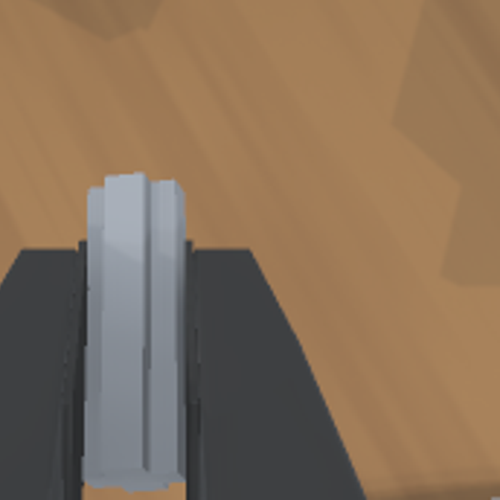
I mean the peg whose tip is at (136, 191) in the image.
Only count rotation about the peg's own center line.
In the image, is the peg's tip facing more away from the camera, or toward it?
away
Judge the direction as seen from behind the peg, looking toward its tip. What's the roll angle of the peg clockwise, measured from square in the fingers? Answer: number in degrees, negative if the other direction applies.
-15.2
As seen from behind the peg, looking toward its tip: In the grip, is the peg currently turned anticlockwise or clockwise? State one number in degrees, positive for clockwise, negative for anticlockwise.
-15.2
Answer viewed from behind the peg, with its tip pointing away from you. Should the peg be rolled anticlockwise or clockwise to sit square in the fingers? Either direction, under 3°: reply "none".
clockwise
